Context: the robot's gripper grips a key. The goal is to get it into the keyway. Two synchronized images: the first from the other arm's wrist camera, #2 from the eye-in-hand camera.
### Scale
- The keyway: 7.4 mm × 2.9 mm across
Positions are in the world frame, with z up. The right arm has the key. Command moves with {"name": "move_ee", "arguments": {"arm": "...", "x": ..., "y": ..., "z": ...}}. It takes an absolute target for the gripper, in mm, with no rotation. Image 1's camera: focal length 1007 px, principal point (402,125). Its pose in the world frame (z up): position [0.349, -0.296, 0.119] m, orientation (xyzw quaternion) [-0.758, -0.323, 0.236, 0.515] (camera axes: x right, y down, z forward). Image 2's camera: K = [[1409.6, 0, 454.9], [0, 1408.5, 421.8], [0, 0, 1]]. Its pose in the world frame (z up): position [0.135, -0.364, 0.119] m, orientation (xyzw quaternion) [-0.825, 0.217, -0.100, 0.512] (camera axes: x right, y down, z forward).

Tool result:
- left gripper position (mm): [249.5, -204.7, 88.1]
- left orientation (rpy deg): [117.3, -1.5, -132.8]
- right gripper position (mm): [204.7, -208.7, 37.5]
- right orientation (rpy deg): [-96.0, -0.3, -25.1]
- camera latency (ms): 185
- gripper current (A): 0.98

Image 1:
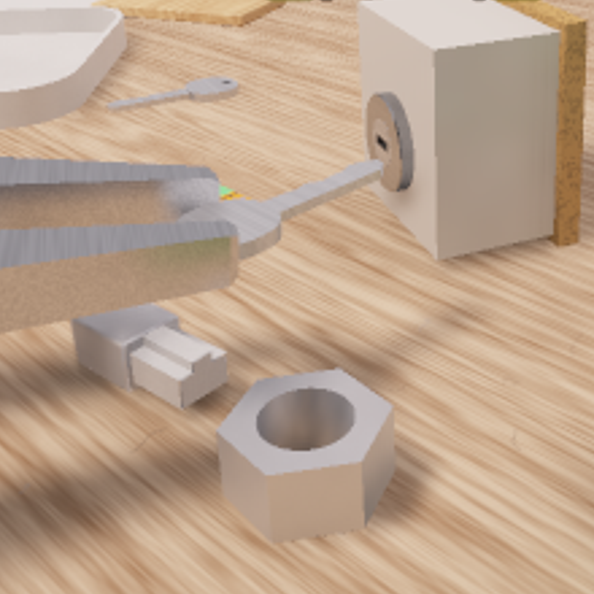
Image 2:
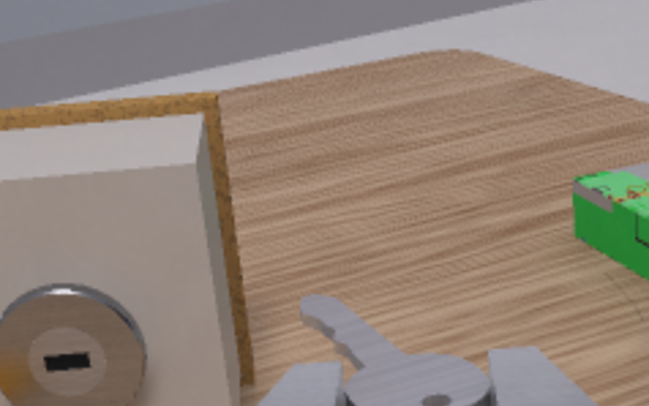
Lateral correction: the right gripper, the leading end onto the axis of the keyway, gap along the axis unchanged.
{"name": "move_ee", "arguments": {"arm": "right", "x": 166.1, "y": -194.1, "z": 24.7}}
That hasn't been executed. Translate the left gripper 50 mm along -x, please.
{"name": "move_ee", "arguments": {"arm": "left", "x": 199.5, "y": -204.7, "z": 88.1}}
